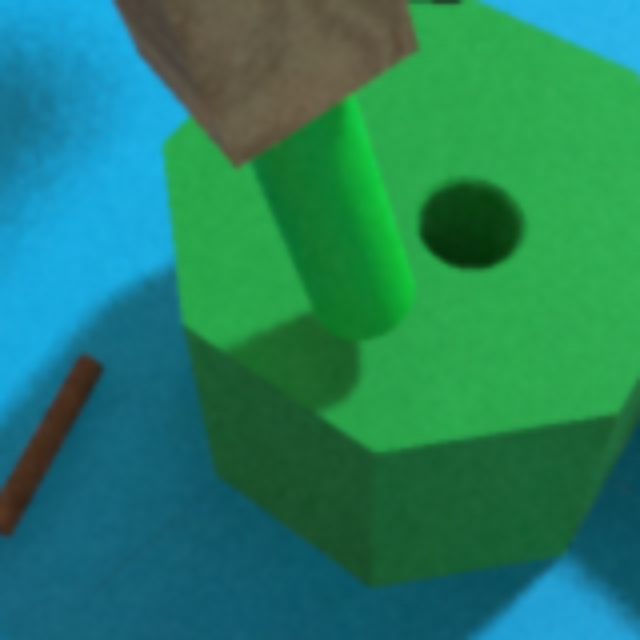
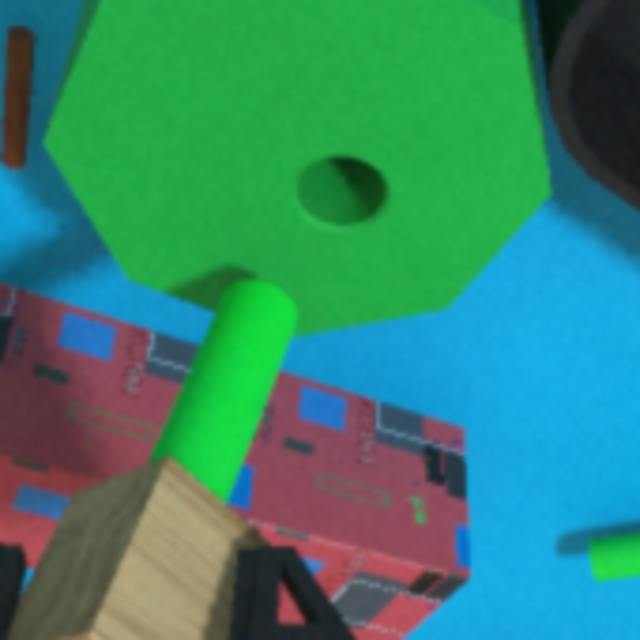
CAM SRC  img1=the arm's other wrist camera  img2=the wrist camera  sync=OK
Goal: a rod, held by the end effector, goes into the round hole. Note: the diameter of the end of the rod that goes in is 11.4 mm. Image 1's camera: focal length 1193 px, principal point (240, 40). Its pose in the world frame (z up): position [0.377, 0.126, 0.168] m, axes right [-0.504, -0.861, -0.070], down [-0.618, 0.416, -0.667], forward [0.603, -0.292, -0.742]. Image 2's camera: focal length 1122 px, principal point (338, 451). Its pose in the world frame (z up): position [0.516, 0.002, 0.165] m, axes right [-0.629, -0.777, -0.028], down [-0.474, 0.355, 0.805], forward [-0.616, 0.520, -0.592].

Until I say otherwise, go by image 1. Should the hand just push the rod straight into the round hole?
Not yet. Tilt the rod's rear end 12.5° right and 2.4° to the near side, pivoting on its tip. Shift the rod 11.3 mm right and 15.5 mm to the far side. Then guide it straight in.
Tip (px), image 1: (363, 294)
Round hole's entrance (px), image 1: (468, 223)
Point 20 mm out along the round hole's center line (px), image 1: (481, 121)
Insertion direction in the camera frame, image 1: [0.07, 0.67, 0.74]
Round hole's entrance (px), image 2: (341, 195)
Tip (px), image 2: (260, 309)
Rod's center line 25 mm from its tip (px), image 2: (206, 438)
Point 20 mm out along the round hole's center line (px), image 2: (337, 299)
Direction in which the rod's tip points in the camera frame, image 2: [0.24, -0.76, 0.61]
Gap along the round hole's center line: 7.4 mm
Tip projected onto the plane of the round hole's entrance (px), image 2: (263, 273)
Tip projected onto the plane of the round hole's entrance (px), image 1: (362, 327)
